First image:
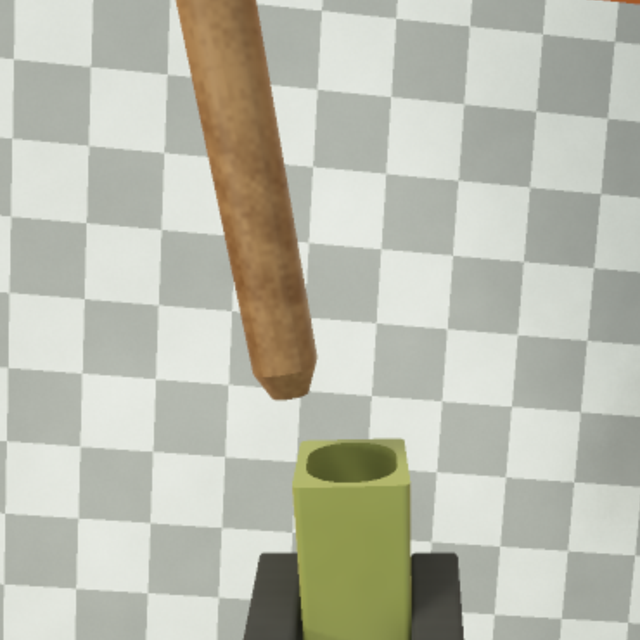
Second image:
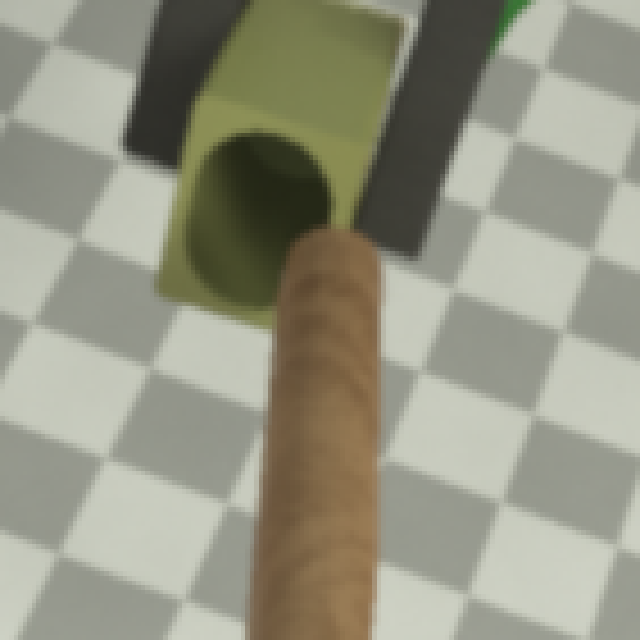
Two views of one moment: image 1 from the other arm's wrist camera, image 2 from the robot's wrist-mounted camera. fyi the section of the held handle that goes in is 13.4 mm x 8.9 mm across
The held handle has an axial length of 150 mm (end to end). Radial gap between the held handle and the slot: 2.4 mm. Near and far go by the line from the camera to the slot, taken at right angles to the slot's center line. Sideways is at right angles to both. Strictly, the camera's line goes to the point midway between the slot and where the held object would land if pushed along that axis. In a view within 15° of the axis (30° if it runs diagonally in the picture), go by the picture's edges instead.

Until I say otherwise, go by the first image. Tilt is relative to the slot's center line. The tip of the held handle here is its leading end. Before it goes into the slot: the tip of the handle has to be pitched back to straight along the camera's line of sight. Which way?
Away from the lens

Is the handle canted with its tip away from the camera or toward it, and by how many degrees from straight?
Tip toward the camera, 2°

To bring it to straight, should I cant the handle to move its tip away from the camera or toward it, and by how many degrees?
Tip away from the camera, 2°

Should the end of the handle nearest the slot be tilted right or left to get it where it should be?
left

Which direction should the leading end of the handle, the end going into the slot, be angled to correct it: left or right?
left

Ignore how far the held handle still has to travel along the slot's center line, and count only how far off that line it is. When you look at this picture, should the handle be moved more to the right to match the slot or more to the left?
right

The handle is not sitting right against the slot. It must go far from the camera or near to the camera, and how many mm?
Far from the camera, by 2 mm.

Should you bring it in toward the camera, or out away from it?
Out away from it

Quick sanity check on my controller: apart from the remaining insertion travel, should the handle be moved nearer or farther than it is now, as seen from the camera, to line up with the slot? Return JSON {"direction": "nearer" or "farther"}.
{"direction": "farther"}
